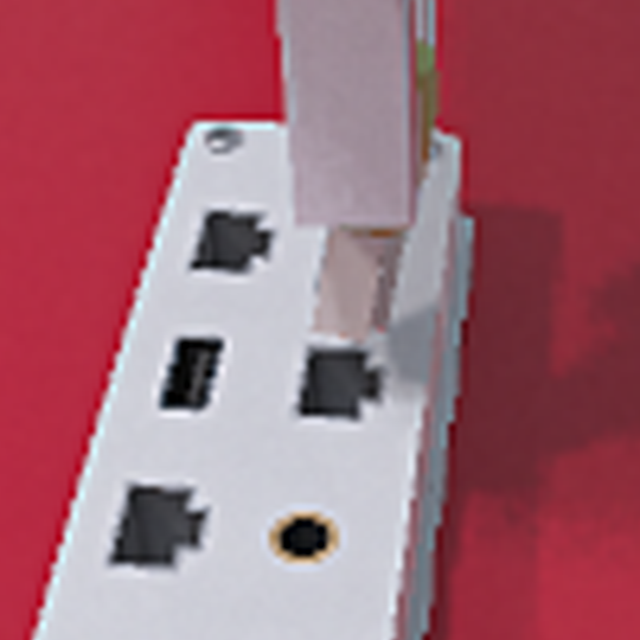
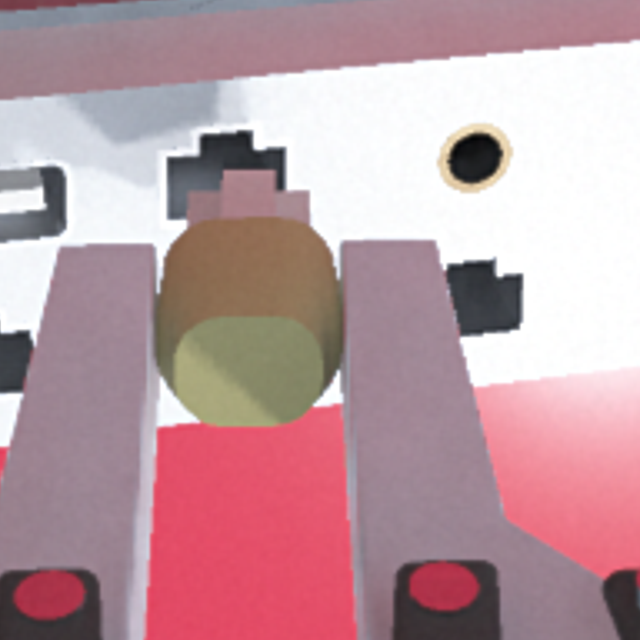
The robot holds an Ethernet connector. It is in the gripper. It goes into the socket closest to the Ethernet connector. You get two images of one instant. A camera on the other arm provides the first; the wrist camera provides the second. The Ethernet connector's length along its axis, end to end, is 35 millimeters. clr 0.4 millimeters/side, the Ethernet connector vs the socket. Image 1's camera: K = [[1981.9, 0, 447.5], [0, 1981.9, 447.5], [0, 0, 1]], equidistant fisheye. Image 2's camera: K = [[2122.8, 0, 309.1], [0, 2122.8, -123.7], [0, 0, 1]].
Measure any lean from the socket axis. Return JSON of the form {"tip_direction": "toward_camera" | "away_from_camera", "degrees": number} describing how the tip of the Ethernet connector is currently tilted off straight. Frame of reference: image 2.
{"tip_direction": "away_from_camera", "degrees": 12.7}
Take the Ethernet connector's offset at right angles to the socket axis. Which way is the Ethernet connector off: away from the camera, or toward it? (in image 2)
toward
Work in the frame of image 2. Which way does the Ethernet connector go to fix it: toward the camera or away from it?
Away from the camera, 1.5 mm.
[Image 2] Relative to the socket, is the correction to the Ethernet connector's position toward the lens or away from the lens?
Away from the lens
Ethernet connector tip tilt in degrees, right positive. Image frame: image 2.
8.0
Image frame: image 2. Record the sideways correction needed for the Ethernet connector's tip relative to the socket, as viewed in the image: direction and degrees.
Left, 8.0°
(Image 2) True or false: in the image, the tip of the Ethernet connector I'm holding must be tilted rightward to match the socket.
False
